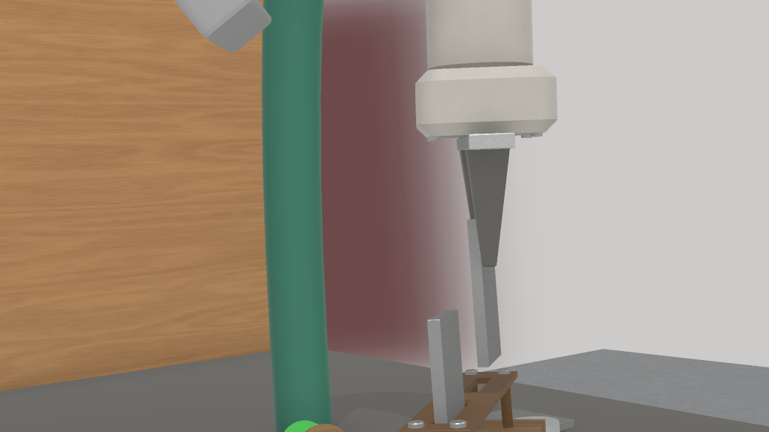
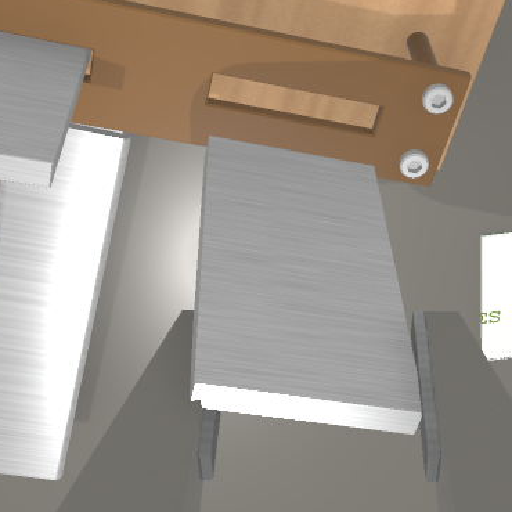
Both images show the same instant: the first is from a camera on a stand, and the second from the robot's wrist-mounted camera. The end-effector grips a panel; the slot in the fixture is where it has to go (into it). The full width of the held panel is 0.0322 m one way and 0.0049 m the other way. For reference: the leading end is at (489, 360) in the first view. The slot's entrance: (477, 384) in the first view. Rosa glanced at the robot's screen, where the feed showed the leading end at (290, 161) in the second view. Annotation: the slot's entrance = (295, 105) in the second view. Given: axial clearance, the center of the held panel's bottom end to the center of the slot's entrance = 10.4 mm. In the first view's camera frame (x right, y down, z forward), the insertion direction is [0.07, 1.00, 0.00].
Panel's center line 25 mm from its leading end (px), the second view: (295, 240)
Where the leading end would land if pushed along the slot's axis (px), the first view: (491, 384)
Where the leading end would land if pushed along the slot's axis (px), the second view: (288, 133)
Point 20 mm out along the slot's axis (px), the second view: (300, 160)
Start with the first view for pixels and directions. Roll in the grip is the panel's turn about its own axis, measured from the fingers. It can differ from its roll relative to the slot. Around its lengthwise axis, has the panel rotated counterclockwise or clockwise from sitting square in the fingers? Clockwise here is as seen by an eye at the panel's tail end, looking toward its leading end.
Clockwise
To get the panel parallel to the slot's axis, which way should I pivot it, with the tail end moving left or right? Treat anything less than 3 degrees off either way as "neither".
neither
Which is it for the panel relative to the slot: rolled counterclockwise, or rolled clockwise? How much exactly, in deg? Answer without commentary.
0 degrees
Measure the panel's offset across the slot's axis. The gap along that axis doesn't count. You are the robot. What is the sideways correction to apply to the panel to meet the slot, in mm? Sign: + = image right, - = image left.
-6.3 mm
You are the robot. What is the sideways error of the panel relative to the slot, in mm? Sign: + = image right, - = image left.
+6.3 mm
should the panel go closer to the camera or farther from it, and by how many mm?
farther from the camera, 1.2 mm
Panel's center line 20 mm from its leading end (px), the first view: (486, 315)
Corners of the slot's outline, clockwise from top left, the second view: (213, 74), (382, 107), (373, 135), (206, 104)
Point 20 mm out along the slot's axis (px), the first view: (473, 339)
